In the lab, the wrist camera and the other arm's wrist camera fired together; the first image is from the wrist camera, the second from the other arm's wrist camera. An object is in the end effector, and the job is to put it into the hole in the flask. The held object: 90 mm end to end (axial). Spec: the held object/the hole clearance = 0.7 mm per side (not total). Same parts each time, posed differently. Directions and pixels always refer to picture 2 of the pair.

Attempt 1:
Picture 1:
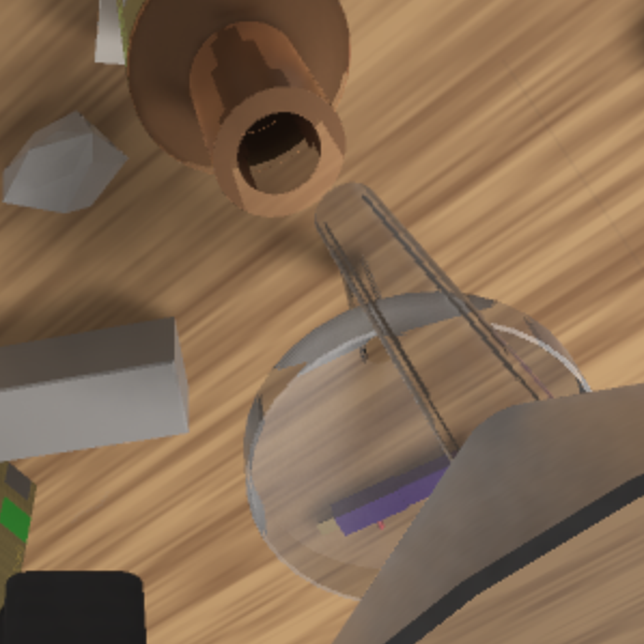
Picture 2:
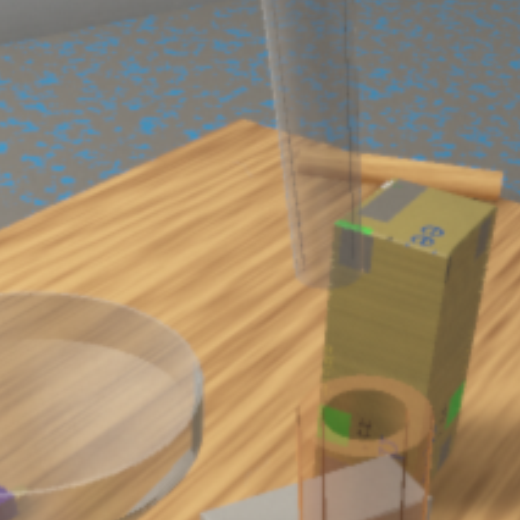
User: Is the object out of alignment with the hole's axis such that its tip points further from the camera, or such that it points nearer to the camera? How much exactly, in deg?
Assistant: 1° further
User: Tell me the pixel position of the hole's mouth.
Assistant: (365, 414)

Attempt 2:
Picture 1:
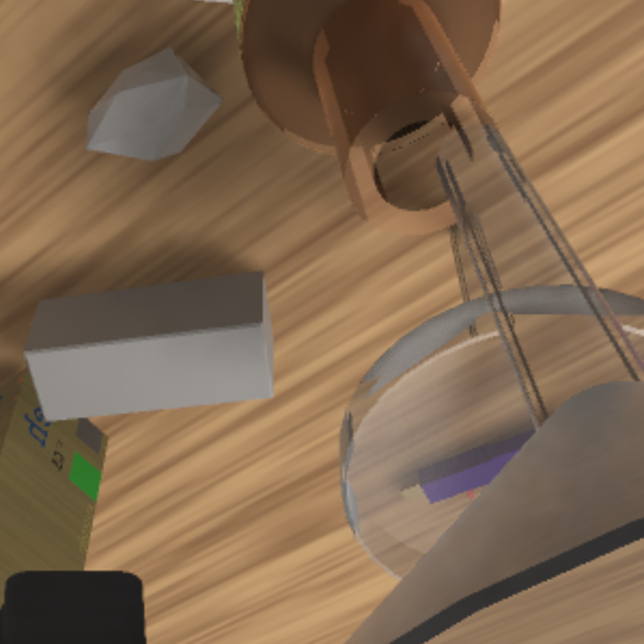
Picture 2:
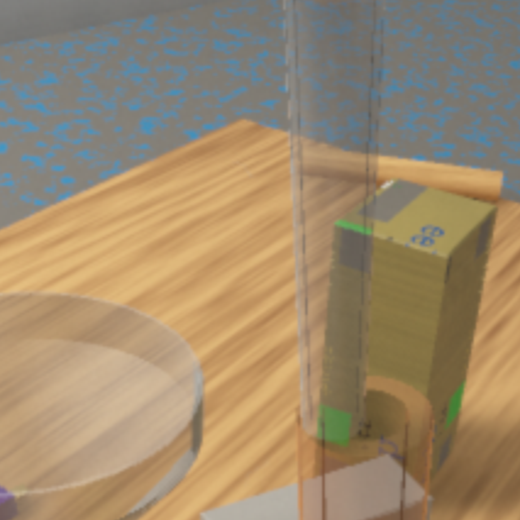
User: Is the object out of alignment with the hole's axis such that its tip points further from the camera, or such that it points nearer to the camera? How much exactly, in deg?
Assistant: 0°
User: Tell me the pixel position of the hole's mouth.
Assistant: (365, 414)

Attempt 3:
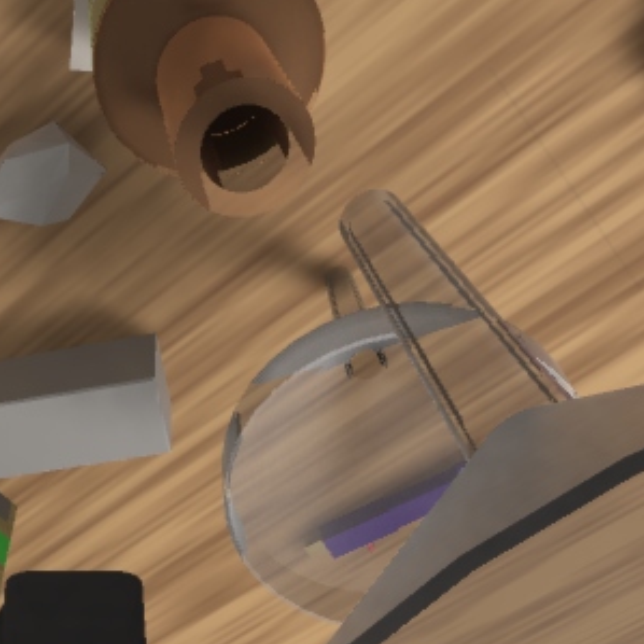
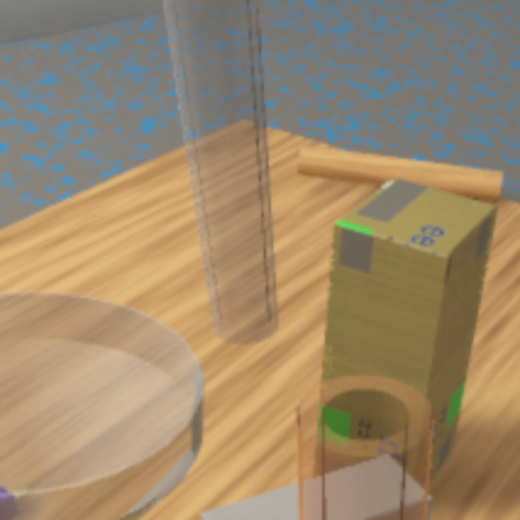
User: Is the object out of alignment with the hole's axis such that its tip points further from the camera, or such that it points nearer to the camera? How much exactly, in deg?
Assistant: 0°
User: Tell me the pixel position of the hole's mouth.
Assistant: (365, 414)

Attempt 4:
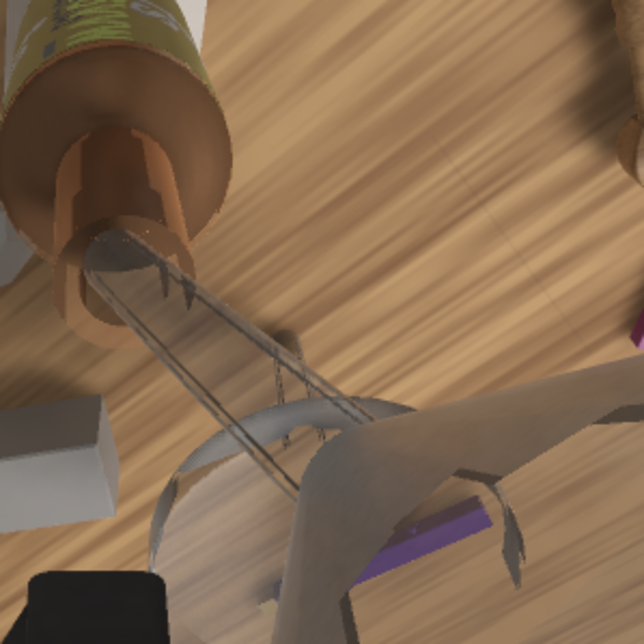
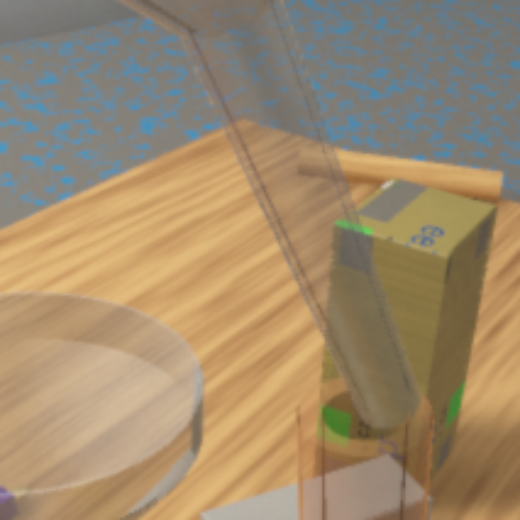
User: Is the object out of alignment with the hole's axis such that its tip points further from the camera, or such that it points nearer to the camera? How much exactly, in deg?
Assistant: 9° further
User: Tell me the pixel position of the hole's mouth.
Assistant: (365, 414)

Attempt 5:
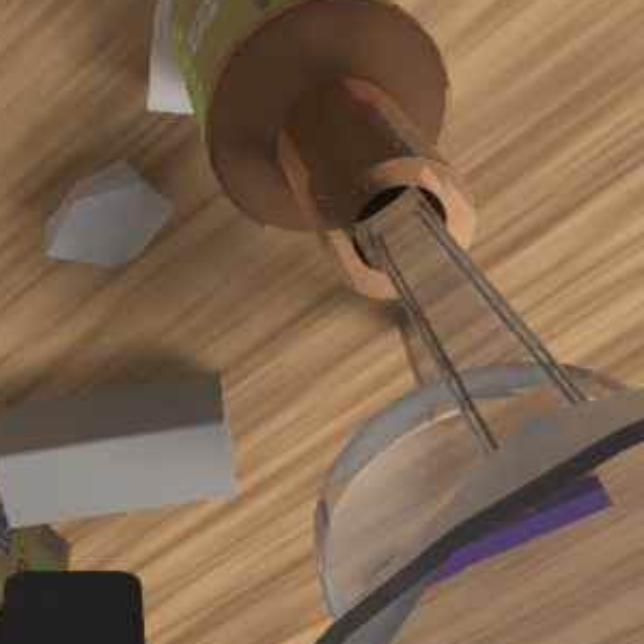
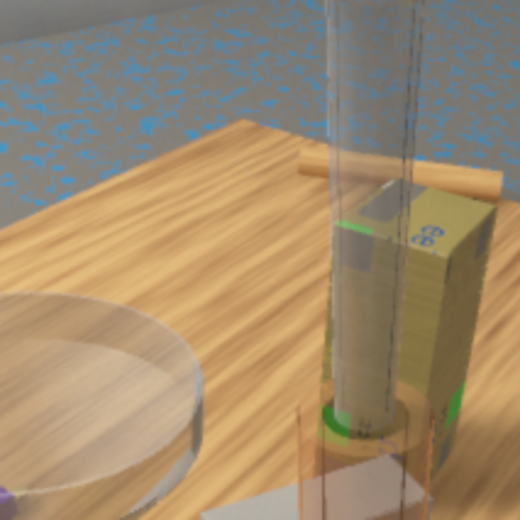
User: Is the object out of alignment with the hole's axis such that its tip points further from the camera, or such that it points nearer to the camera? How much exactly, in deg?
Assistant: 0°
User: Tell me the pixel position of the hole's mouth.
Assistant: (365, 414)

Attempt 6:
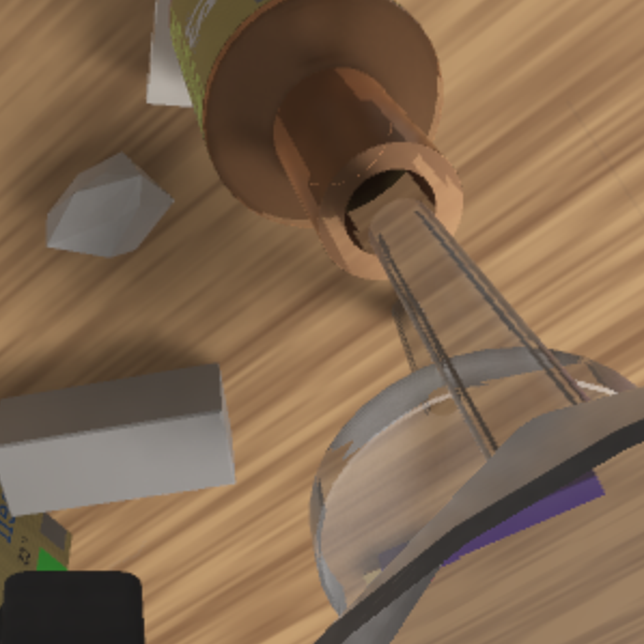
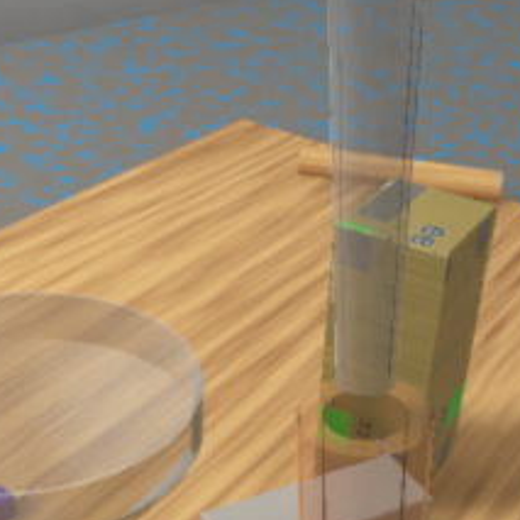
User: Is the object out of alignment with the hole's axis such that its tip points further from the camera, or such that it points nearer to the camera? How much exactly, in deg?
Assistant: 0°
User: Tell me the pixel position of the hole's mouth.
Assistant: (365, 414)
